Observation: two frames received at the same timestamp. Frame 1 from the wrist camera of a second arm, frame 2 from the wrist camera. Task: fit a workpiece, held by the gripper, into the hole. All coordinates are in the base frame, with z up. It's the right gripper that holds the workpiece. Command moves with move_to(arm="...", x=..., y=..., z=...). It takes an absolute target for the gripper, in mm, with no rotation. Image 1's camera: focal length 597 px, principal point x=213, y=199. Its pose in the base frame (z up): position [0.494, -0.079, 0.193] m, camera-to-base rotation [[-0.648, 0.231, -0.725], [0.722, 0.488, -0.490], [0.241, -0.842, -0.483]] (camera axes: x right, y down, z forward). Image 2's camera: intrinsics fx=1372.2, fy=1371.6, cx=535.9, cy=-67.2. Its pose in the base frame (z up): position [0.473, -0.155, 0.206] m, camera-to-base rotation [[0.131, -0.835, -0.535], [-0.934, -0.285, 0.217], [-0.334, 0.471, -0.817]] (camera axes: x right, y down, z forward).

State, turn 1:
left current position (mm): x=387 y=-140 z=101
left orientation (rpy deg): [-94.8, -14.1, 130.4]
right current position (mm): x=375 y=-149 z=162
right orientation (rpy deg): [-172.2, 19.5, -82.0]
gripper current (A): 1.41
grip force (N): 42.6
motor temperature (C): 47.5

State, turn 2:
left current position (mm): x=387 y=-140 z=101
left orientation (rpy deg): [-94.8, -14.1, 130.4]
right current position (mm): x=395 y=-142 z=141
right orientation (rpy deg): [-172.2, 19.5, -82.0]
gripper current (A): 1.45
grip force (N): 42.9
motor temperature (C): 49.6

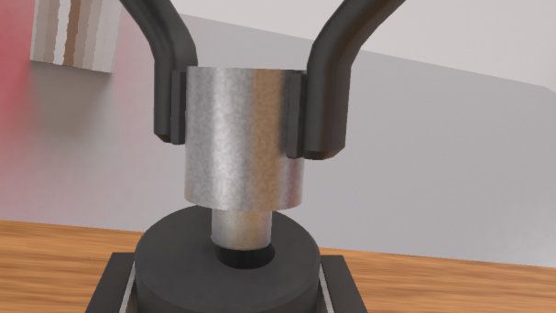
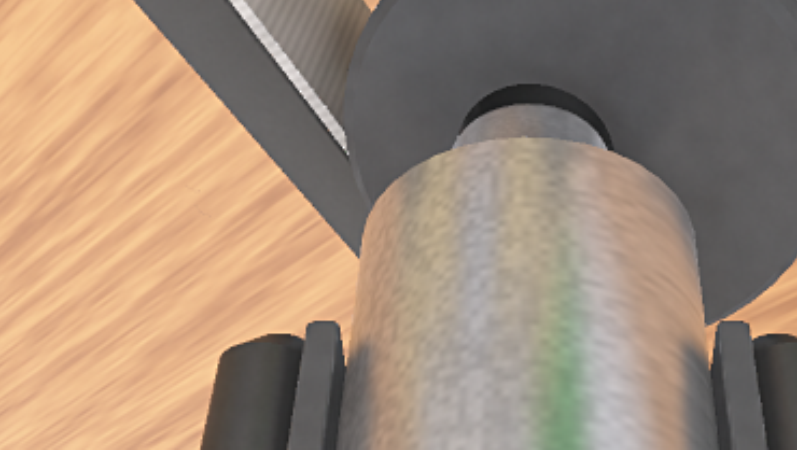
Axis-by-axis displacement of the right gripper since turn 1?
x=20 y=7 z=-21
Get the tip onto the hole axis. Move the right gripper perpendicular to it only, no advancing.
move_to(arm="right", x=393, y=-142, z=141)
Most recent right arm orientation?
[-172.2, 19.5, -82.0]
